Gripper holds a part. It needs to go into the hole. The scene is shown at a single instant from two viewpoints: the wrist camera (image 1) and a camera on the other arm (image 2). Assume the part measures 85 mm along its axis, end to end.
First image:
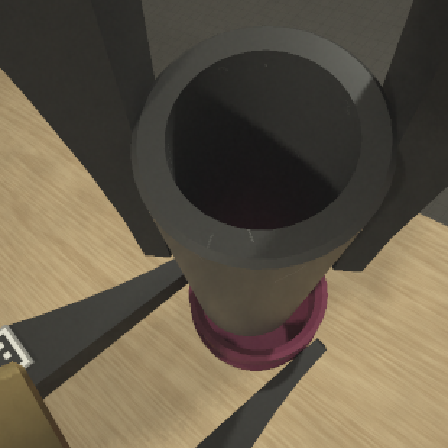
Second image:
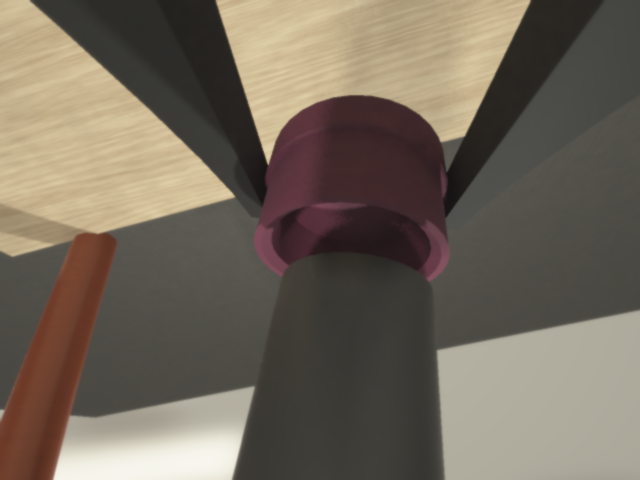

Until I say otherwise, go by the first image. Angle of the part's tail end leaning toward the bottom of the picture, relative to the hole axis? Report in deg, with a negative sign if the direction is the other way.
2

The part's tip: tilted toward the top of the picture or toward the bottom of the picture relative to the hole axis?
Up

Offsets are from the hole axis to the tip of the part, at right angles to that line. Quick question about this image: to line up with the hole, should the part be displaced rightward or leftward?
It should be displaced rightward.

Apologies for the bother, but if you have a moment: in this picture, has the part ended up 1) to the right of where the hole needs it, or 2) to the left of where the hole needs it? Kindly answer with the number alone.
2

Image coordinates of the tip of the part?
(248, 284)

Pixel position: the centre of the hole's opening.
(257, 291)

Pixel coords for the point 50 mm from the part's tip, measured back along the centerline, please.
(252, 231)

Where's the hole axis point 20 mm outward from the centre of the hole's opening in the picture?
(259, 275)

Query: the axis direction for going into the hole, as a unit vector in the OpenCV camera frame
[0.09, 0.23, 0.97]

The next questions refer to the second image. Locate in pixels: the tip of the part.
(354, 292)

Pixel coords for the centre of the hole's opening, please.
(347, 259)

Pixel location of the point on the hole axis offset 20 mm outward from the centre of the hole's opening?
(340, 344)

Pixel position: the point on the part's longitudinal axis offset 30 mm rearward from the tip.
(338, 461)

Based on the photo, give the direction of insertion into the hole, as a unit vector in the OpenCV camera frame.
[0.12, -0.84, 0.53]

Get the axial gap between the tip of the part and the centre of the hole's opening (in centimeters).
0.92 cm

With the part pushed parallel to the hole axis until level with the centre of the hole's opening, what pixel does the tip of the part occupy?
(357, 255)

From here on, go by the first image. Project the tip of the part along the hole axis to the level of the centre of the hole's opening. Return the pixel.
(248, 291)
